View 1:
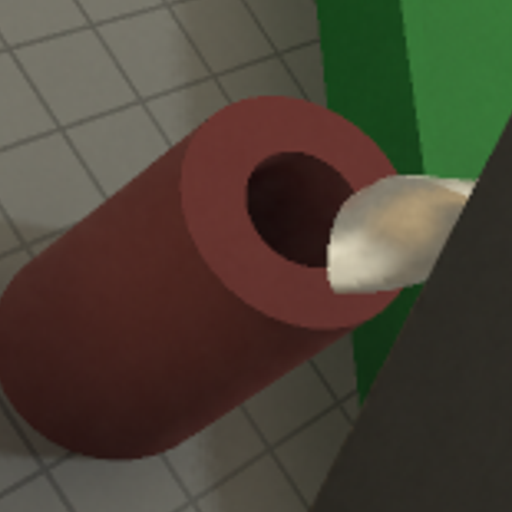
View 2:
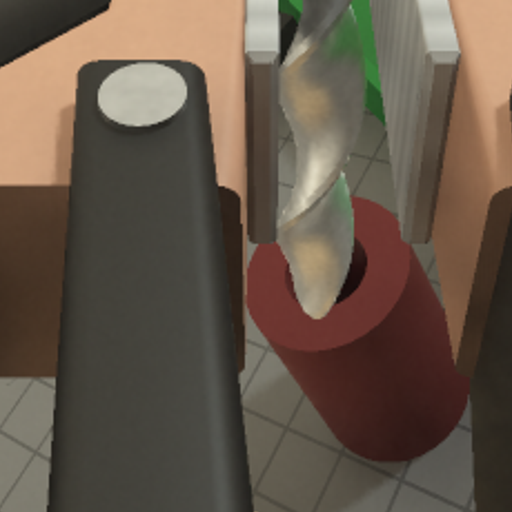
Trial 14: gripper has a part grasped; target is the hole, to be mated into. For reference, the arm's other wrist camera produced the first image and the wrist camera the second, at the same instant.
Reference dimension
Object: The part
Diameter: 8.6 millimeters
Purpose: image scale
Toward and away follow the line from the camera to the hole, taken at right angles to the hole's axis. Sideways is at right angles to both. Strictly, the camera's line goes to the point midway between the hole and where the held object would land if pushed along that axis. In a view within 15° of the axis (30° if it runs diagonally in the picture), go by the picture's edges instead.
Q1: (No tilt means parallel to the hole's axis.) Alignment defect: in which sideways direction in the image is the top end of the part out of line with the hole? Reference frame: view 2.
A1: Right

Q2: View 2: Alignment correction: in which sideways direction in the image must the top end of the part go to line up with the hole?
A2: Left

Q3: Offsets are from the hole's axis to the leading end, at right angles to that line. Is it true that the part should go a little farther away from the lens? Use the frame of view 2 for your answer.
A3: Yes

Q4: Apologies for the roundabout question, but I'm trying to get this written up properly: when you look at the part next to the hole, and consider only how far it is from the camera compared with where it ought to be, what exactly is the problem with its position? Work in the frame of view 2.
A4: It's too close to the camera

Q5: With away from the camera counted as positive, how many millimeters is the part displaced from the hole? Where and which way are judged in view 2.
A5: -8 mm
